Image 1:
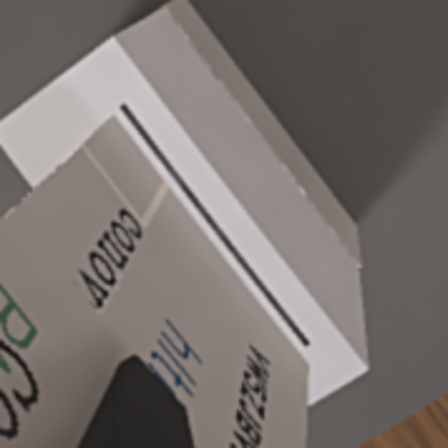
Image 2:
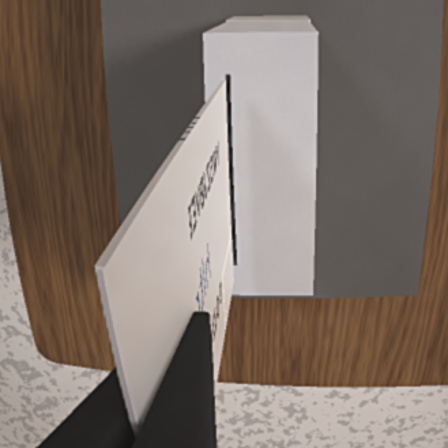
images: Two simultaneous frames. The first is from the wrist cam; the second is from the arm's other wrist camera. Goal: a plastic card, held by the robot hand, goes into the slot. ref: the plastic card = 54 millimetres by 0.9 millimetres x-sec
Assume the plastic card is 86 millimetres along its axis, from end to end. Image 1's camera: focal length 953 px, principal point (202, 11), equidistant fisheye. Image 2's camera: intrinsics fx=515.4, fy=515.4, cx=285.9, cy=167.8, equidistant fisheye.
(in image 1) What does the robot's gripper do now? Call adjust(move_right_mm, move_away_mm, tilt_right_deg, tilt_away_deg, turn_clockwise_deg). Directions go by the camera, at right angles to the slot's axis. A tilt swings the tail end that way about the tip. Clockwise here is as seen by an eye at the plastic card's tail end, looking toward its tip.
adjust(0.0, 0.0, 0, 0, 0)
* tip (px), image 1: (212, 245)
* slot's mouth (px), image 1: (217, 229)
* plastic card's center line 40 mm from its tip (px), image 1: (176, 350)
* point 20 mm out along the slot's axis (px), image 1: (203, 270)
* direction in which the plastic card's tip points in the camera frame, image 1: [0.12, -0.09, 0.99]
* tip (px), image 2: (227, 187)
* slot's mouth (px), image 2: (231, 176)
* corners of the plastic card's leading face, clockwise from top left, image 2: (222, 85), (226, 85), (233, 275), (230, 275)
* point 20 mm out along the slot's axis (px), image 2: (222, 206)
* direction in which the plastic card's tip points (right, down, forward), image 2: [0.00, -0.33, 0.94]
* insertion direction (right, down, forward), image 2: [0.00, -0.33, 0.94]
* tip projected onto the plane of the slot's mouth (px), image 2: (231, 175)
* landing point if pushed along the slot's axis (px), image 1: (217, 229)
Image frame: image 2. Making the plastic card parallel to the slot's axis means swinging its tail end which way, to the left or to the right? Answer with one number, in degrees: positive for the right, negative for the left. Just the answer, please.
0
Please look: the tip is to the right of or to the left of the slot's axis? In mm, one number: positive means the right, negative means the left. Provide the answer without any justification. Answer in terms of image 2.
0.0
